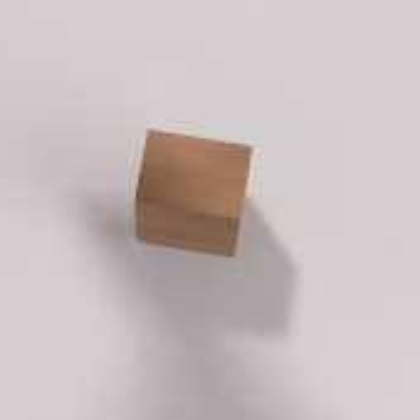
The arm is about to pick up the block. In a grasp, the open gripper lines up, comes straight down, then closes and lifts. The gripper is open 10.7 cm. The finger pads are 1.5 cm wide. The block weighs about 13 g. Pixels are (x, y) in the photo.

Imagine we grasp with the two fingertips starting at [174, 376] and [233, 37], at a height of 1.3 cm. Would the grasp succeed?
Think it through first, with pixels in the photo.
Way in: clear.
The fingers overlap it by 1.9 cm from their tips.
Width at the pads: 2.1 cm
Once gripped, the pads press on it head-on.
Weight: about 13 g
Center of mass: [192, 195], 0.4 cm horizontally from the middle of where it's gripped
The pads can hold that.
Answer: Yes
